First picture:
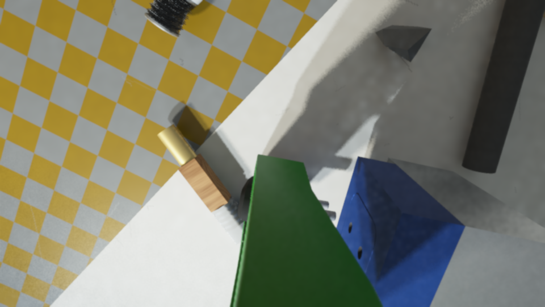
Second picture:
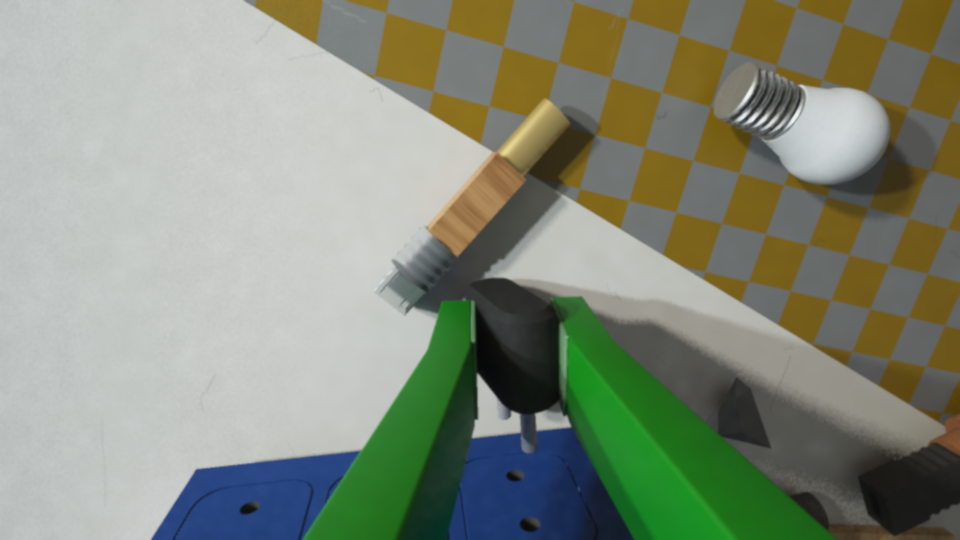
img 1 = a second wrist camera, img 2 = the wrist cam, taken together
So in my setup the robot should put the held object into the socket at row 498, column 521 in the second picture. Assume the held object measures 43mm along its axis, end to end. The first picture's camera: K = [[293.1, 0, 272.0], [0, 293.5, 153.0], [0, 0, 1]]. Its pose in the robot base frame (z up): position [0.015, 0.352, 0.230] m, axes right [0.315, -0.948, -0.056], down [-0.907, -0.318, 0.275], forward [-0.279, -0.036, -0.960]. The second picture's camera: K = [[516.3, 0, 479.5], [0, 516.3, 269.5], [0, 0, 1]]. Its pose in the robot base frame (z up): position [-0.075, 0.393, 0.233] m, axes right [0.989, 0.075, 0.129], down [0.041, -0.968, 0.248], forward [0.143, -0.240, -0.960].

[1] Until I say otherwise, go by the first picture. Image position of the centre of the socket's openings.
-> (354,239)
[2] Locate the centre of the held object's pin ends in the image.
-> (331,210)
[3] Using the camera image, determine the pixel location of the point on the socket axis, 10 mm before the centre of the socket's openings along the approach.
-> (331,234)
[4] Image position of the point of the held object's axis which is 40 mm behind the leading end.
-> (250,196)
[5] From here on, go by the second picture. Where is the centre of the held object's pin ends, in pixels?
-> (516,432)
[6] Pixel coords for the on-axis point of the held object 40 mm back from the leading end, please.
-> (507,304)
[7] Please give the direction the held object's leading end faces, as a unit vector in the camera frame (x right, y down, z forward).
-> [0.08, 0.96, 0.26]
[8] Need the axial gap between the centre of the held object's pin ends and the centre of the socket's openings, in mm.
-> 8.1 mm
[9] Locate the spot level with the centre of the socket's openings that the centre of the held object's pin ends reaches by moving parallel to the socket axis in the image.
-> (517,456)
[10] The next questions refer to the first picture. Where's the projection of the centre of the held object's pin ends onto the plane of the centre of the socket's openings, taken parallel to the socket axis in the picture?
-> (348,214)
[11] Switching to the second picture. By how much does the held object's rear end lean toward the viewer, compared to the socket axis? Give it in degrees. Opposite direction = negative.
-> 0.5
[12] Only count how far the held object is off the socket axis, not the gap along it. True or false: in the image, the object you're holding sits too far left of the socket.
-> True
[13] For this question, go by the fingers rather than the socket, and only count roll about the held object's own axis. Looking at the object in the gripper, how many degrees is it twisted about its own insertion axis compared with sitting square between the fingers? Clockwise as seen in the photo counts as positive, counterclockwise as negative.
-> -18.1°
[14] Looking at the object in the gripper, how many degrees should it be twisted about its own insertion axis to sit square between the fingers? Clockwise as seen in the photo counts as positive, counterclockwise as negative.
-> 18.1°
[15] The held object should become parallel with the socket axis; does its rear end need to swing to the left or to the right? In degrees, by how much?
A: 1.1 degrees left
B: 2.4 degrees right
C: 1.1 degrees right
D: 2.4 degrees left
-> B
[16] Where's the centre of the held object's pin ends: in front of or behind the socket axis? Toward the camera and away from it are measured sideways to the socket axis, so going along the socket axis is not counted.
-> behind
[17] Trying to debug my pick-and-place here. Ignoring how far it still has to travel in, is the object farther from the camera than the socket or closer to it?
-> Farther
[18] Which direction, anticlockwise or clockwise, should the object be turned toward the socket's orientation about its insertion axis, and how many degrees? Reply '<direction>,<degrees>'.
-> clockwise,11.5
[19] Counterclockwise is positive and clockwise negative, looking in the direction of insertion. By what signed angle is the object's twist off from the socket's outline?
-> +11.5°
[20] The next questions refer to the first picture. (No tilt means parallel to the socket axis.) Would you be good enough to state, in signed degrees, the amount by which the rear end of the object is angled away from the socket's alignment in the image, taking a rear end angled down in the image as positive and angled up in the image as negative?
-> +2.2°
